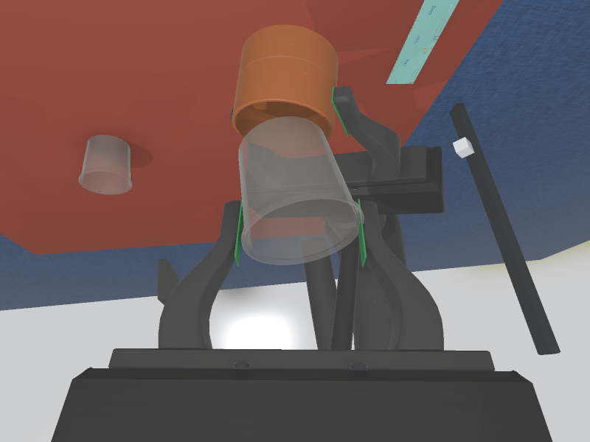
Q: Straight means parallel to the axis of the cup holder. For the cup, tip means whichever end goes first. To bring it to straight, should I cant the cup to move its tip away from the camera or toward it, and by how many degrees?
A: Tip toward the camera, 20.1°

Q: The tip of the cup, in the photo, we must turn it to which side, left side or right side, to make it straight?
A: right

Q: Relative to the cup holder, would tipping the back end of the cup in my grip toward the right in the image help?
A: No

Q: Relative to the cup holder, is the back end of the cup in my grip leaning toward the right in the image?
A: Yes

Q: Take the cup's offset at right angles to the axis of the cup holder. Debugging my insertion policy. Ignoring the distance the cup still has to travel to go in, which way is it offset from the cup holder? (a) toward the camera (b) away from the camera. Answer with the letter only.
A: b

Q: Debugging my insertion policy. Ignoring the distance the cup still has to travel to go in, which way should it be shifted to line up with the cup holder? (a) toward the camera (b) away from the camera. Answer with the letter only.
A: a

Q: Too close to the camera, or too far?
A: Too far.

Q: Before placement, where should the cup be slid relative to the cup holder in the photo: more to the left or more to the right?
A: It should be slid more to the left.

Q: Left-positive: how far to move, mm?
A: 1.1 mm

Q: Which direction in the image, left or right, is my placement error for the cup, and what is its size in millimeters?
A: Right, 1.1 mm
